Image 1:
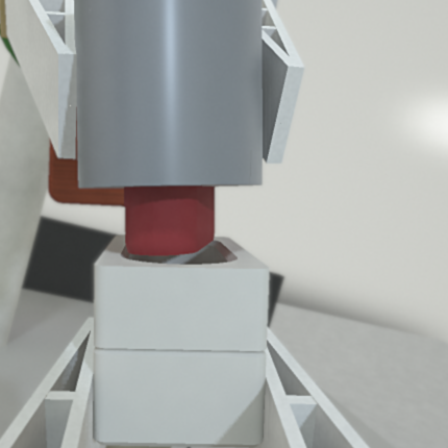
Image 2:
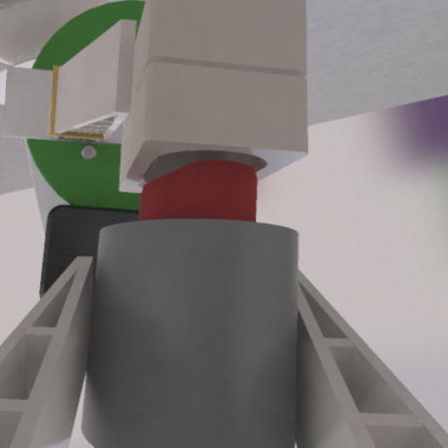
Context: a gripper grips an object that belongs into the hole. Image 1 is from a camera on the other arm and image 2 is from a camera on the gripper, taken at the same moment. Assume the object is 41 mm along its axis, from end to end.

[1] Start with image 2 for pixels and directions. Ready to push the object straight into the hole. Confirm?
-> Not yet. Turn the object 13 deg counterclockwise, as seen from its tail end. Then push it straight in.
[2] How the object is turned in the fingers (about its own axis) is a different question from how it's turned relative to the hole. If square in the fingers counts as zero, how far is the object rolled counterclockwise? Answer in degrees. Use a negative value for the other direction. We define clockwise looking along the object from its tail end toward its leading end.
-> -22
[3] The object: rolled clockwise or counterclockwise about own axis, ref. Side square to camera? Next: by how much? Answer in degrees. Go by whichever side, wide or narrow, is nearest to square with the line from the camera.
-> Clockwise, 24 deg
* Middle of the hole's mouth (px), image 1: (176, 247)
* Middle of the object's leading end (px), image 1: (175, 245)
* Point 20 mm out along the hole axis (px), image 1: (179, 125)
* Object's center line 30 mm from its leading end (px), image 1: (172, 60)
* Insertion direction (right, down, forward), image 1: [-0.02, 1.00, 0.08]
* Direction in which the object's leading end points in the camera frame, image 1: [0.02, 1.00, 0.07]
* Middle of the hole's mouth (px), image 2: (195, 176)
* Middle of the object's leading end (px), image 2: (193, 178)
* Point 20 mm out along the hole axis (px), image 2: (191, 296)
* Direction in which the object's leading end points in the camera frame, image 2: [0.07, -0.97, 0.21]
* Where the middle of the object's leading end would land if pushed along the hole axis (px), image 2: (193, 176)
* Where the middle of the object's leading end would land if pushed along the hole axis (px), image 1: (175, 248)
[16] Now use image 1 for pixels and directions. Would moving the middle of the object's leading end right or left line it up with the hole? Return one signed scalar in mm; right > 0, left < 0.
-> 0.2
